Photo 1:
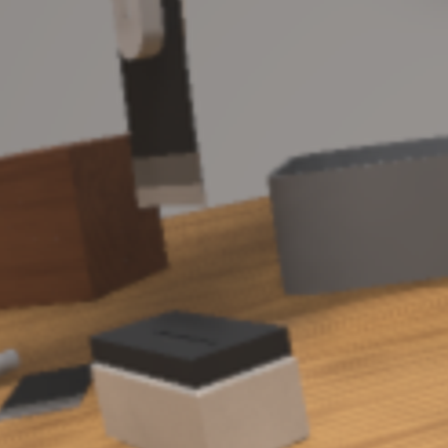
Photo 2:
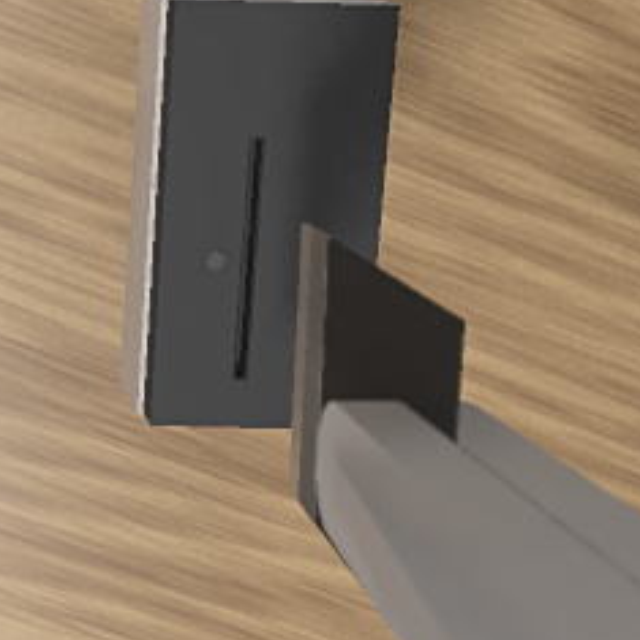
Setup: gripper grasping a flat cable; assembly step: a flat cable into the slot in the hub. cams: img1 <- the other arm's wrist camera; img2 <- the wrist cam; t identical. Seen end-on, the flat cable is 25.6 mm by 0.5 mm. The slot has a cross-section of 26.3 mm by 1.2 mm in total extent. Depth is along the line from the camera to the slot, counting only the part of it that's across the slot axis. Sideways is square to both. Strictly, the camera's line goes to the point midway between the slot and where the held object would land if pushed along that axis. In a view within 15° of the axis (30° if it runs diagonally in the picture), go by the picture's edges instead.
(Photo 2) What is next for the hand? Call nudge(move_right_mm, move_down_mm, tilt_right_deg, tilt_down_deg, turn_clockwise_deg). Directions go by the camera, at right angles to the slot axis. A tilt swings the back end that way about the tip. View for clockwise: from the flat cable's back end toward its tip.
nudge(0.5, -4.7, 0, 0, 2)
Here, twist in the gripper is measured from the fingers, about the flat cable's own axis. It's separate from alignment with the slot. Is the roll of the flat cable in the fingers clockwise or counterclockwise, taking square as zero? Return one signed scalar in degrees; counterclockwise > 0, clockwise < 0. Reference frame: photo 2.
0.0
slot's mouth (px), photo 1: (183, 336)
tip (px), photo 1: (171, 205)
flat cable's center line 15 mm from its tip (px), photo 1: (160, 130)
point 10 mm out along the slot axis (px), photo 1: (174, 289)
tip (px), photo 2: (297, 357)
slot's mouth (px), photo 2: (248, 260)
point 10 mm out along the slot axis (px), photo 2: (267, 276)
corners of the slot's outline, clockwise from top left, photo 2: (252, 139), (263, 139), (245, 378), (235, 378)
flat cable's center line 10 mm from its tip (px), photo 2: (323, 382)
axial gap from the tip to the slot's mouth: 27.4 mm
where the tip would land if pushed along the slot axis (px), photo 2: (242, 303)
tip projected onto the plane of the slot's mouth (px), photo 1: (193, 339)
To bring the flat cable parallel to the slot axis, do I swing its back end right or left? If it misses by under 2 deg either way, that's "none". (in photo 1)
none
